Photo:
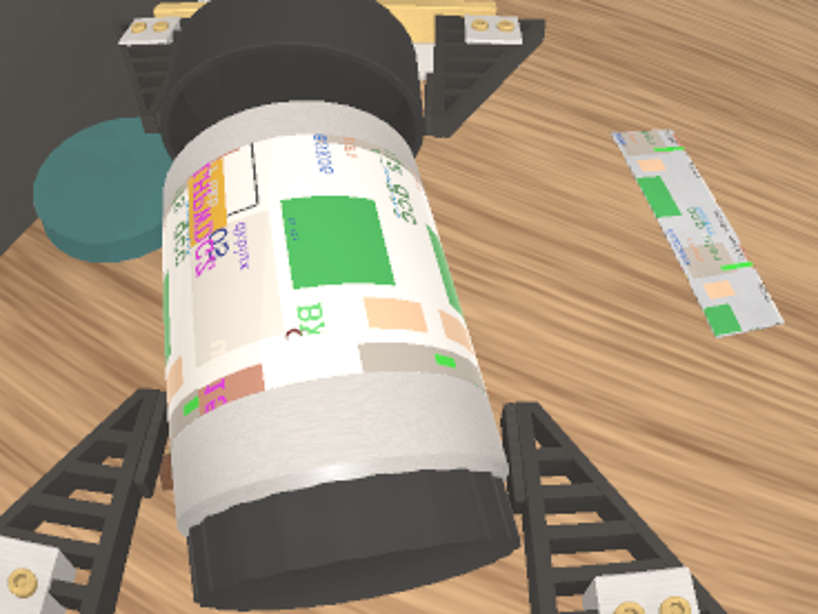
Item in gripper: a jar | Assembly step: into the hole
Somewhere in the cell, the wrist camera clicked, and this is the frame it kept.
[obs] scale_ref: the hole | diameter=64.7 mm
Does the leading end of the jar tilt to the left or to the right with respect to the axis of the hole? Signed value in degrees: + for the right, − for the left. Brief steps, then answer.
Leading end at (290, 191)
50 mm back along its center line: (320, 376)
If it were straight, that would be at (289, 389)
The difference has a component of 31.0 px to the right
At about 4.82 px/mm, that's 31.0 / 4.82 = 6.4 mm
Its tail end leans asin(6.4 / 50) = 7° that way, so its leading end points to the left
Answer: -7
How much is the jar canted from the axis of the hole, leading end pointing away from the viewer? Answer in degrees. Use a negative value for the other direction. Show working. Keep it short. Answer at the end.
If it were straight, the jar would be seen about 56° from end-on
It's seen about 49° from end-on
Its tail end leans 56 - 49 = 7° toward the viewer, so its leading end points away from the viewer
Answer: +7
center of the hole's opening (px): (291, 139)
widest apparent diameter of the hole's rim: 248 px
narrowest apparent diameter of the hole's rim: 156 px
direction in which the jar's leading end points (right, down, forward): [-0.21, -0.76, 0.61]
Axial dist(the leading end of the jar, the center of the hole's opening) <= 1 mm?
no
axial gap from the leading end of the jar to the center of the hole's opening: 16.1 mm
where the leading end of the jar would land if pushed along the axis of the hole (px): (292, 139)
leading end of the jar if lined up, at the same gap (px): (290, 191)
